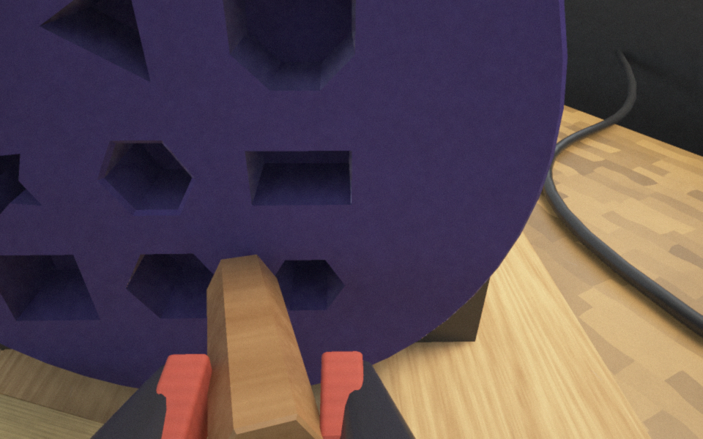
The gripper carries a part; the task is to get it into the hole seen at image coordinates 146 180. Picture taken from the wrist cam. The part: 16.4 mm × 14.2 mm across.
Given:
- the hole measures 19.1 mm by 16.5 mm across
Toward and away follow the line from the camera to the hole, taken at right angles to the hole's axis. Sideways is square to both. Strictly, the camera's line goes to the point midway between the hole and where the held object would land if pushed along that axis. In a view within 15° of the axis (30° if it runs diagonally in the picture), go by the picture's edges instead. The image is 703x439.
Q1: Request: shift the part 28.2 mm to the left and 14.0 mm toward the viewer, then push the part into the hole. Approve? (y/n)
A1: No. Tilt the part's back end 7 degrees to the left and 19 degrees away from the viewer, pivoting on its tip. Then make that move, and push it straight in.
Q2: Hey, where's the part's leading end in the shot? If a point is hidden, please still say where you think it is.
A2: (242, 282)
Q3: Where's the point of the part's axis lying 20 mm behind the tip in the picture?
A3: (249, 328)
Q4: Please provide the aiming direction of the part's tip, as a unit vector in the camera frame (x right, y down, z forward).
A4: [-0.29, -0.33, 0.90]
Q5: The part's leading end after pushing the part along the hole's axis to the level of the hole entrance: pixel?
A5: (245, 269)
